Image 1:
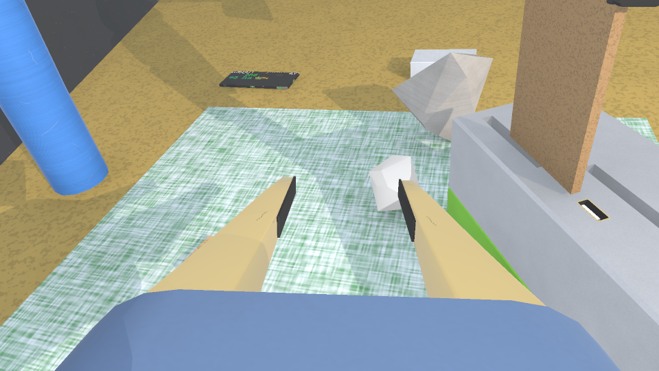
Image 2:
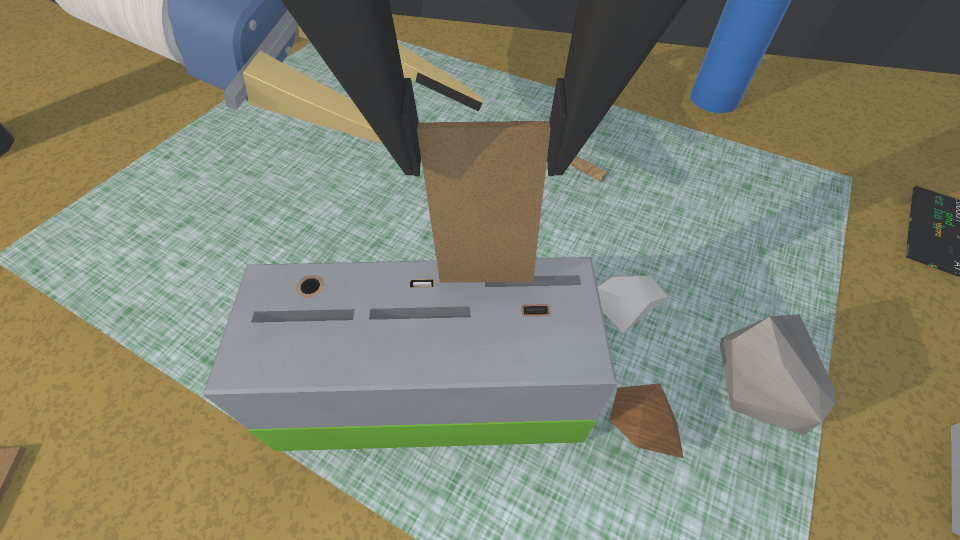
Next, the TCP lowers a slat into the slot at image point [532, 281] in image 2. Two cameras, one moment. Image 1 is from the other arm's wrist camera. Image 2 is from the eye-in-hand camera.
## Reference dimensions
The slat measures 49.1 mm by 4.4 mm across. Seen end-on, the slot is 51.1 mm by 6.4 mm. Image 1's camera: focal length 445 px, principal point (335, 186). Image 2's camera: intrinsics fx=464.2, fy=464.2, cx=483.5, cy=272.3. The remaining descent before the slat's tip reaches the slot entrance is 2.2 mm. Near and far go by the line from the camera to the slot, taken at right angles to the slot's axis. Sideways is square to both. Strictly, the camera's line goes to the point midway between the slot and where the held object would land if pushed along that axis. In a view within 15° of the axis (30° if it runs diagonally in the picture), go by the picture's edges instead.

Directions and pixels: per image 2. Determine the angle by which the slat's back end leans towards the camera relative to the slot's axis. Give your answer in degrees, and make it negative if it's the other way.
-2

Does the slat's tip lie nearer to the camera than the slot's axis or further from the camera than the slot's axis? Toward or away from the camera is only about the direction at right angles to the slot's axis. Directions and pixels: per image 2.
nearer

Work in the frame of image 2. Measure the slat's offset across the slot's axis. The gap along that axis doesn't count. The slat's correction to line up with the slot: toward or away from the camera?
Away

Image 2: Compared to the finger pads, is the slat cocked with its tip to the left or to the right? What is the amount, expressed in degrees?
1 degree right

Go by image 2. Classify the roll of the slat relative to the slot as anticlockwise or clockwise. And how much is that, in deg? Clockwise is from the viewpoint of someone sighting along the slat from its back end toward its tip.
2 degrees clockwise

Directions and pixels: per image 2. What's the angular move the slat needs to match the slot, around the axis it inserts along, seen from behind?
2 degrees counterclockwise

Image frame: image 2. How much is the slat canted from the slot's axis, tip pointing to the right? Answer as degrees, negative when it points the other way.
1
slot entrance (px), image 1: (512, 139)
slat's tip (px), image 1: (541, 161)
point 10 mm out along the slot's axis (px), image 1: (515, 122)
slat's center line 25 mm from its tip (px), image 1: (549, 116)
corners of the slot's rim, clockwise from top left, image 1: (481, 118), (492, 115), (549, 164), (536, 167)
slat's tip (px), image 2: (486, 279)
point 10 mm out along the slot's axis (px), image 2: (534, 270)
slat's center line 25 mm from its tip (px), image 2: (485, 248)
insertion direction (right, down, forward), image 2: [0.00, 0.59, 0.81]
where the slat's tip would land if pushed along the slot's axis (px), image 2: (486, 281)
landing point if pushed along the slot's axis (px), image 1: (540, 165)
